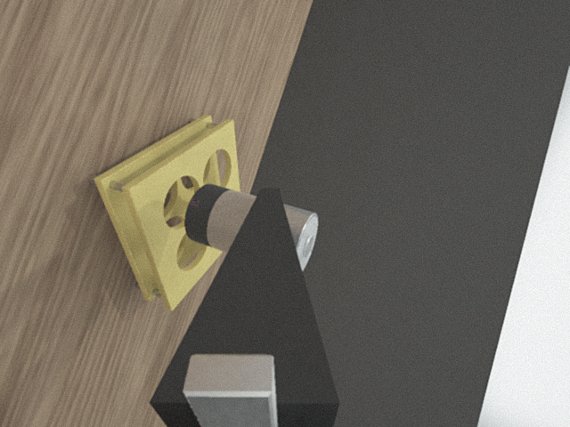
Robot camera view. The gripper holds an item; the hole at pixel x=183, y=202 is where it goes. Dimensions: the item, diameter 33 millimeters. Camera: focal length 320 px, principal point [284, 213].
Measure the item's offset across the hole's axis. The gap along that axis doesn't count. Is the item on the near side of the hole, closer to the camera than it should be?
Yes

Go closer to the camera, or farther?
Farther.

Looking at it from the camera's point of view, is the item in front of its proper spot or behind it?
front
